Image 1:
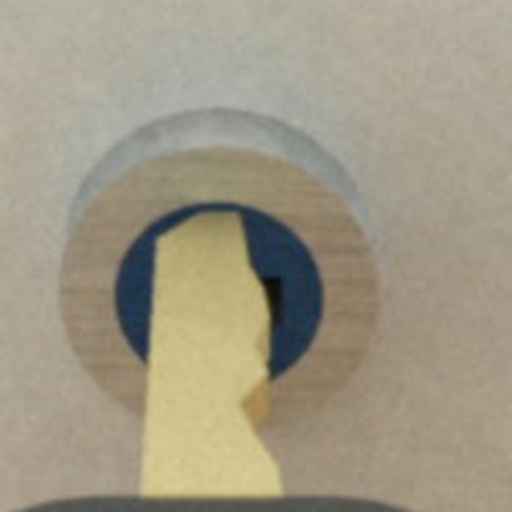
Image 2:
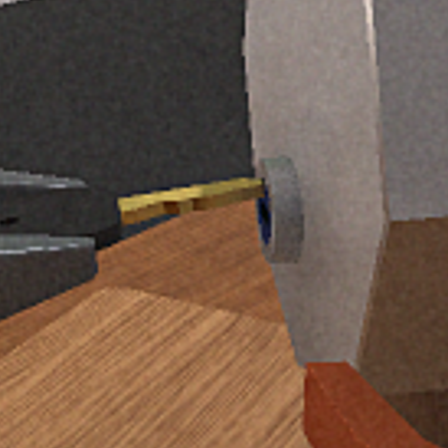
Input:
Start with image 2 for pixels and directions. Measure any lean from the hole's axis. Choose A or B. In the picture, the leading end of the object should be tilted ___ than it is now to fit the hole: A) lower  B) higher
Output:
A
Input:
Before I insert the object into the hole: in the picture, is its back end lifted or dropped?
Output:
Dropped
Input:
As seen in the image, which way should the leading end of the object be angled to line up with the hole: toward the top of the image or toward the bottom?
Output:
bottom
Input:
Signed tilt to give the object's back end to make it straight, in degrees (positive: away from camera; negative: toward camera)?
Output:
-2°
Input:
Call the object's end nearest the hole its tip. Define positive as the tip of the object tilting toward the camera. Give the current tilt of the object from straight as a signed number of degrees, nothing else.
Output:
2
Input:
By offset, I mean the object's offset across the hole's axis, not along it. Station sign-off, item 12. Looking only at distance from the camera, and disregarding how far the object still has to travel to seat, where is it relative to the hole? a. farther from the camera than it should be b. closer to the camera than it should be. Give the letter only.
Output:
b
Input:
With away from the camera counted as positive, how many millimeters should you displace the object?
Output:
2 mm
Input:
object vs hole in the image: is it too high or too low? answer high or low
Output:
high
